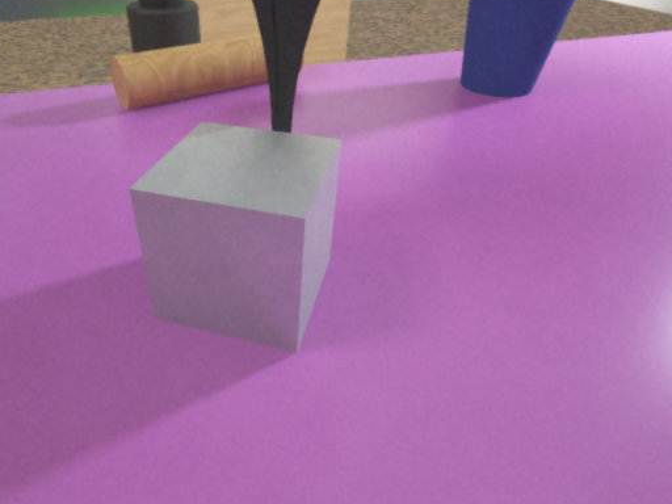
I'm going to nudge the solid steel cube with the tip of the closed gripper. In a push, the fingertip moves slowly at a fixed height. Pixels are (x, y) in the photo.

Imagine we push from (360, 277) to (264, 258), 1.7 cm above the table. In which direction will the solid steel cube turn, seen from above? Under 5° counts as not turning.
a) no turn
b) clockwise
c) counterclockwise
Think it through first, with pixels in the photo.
In the photo, it goes mostly left.
The center of mass is at (246, 230). Projected to the push's height, it's at (247, 255).
The push's line passes through the center of mass.
Pushing left, through the center of mass, slides it with almost no turn.
Answer: a
